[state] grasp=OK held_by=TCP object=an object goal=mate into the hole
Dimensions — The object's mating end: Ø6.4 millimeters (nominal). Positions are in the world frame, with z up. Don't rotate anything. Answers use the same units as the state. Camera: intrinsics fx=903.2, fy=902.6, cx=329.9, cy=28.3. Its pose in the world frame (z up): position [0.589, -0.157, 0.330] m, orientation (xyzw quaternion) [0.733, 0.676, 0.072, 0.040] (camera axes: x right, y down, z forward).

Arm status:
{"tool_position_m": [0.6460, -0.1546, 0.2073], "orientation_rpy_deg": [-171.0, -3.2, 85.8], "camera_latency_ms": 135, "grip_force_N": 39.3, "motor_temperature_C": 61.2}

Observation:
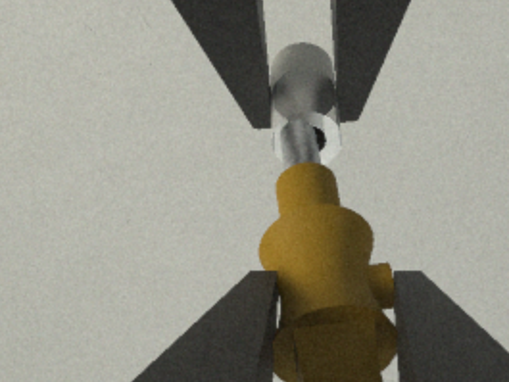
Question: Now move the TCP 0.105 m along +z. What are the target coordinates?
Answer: [0.6460, -0.1546, 0.3123]

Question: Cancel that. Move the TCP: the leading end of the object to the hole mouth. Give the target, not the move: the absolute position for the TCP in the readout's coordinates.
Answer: [0.6486, -0.1529, 0.2041]
